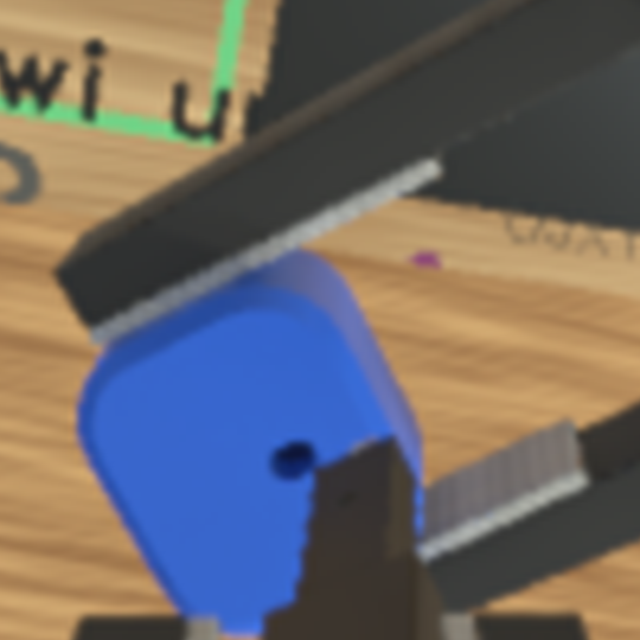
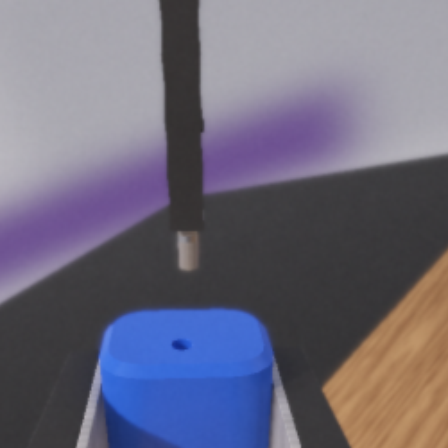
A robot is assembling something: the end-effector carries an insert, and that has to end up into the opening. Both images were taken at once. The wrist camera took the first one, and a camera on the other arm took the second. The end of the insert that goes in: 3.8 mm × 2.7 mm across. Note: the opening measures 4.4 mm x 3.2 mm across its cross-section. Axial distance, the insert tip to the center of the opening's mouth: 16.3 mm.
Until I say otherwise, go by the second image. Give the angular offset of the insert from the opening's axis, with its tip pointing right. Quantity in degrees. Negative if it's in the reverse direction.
1

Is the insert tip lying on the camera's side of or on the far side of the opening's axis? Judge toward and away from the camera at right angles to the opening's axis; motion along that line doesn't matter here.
camera's side

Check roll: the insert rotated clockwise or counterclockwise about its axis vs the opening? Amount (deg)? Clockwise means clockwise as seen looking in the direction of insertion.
Can't tell exactly from this view: probably between 23 deg clockwise and 9 deg counterclockwise. A closer look or another angle would help.

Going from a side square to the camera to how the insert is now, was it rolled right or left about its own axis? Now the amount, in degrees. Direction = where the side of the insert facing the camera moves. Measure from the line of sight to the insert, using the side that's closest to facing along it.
Can't tell exactly from this view: probably between 25 deg left and 7 deg right. I'd look again from closer, or from another side.

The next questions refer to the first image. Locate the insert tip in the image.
[367, 455]

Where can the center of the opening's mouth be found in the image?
[293, 460]

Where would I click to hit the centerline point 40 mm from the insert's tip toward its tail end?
[353, 632]

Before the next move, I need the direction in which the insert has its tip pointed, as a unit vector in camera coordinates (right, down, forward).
[-0.03, -0.45, 0.89]

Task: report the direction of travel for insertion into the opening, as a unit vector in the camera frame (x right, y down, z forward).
[-0.03, -0.44, 0.90]

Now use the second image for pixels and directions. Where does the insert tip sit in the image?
[189, 266]

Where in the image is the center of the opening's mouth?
[181, 344]

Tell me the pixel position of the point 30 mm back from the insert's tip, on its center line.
[180, 18]

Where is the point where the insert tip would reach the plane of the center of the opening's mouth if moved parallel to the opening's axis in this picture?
[191, 367]

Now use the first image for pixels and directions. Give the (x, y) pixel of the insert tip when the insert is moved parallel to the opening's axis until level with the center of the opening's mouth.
[372, 404]

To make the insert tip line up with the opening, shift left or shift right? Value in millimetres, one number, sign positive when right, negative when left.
-6.2

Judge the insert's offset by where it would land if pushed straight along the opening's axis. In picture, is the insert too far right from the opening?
Yes
